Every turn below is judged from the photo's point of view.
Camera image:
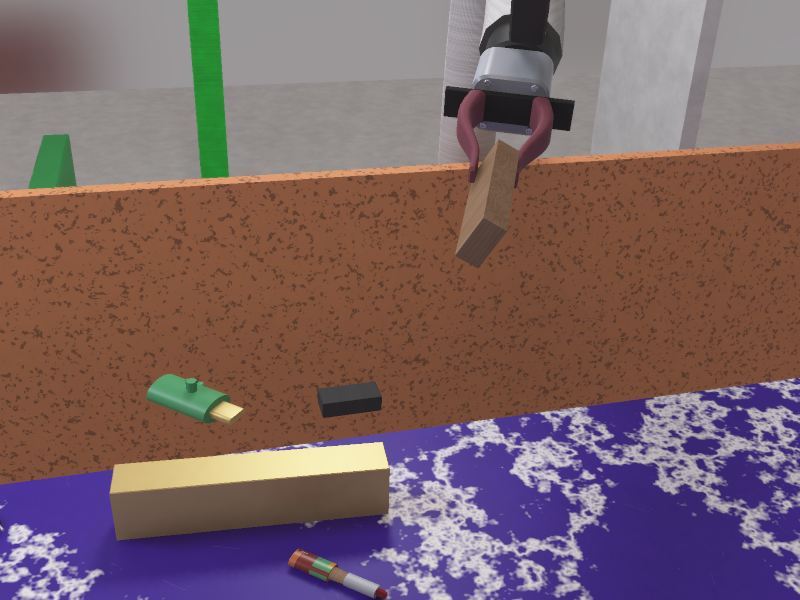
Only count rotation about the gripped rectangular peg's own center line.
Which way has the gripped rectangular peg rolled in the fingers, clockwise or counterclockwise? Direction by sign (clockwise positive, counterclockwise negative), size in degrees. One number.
26
